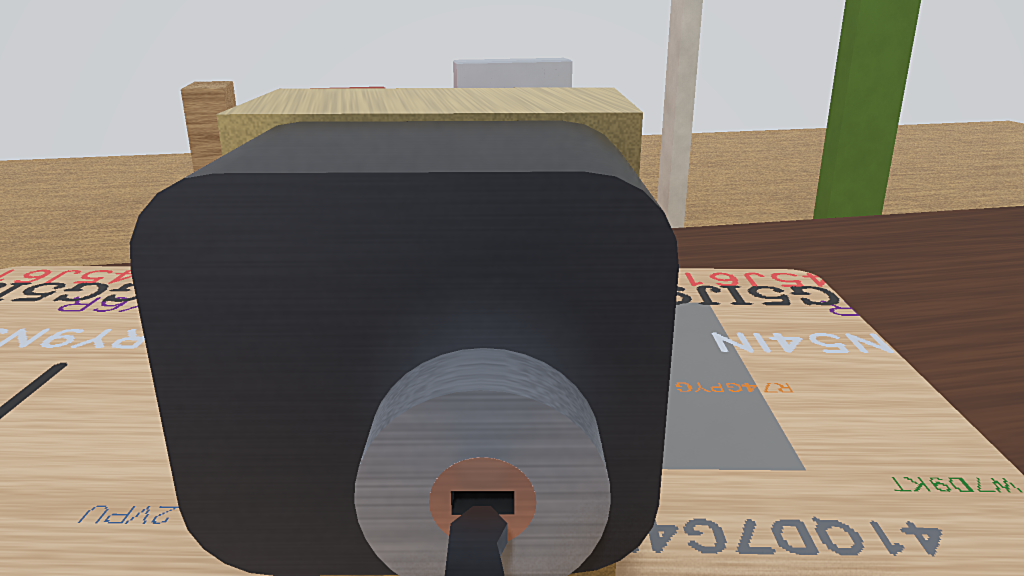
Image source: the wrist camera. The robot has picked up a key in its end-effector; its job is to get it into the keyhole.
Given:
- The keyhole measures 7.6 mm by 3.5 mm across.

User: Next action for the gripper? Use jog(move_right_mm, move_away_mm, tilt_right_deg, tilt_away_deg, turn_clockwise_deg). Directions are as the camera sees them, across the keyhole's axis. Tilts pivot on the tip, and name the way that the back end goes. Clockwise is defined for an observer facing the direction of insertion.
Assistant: jog(0.0, 0.0, 0, -1, 0)

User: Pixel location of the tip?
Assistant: (482, 515)

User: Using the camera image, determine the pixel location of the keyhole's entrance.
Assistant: (482, 502)

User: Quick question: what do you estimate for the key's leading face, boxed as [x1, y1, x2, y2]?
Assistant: [473, 506, 491, 525]

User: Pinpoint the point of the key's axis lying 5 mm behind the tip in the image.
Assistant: (480, 545)

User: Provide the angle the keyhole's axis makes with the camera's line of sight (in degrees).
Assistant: 37.6 degrees

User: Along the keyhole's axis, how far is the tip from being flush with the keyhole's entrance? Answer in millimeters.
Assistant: 2.3 mm

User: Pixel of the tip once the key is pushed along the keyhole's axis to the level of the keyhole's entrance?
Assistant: (482, 502)
